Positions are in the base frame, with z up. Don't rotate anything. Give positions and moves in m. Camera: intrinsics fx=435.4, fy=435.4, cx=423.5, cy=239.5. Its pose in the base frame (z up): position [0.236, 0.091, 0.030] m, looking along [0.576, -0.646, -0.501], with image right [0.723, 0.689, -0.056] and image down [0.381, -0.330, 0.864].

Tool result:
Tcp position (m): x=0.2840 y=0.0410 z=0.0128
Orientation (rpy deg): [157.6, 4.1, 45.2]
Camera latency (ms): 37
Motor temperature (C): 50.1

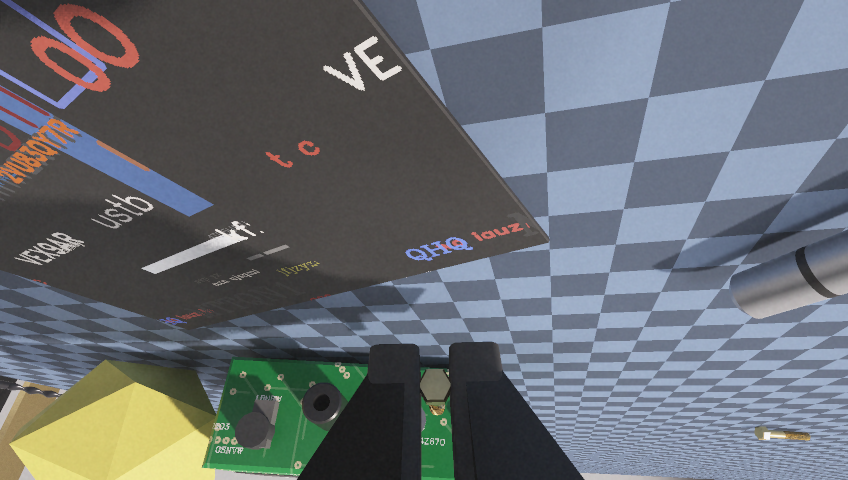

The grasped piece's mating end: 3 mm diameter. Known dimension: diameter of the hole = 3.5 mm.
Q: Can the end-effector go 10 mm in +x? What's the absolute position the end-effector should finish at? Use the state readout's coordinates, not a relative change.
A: x=0.2940 y=0.0410 z=0.0128

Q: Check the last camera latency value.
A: 37 ms

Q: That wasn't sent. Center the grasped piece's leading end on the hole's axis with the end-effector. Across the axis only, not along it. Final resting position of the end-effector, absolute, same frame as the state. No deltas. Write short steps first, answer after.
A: Now at x=0.2840 y=0.0410 z=0.0128
Move by x=-0.0175 y=-0.0166 z=-0.0014
x: 0.2840 - 0.0175 = 0.2665
y: 0.0410 - 0.0166 = 0.0244
z: 0.0128 - 0.0014 = 0.0114
Answer: x=0.2665 y=0.0244 z=0.0114
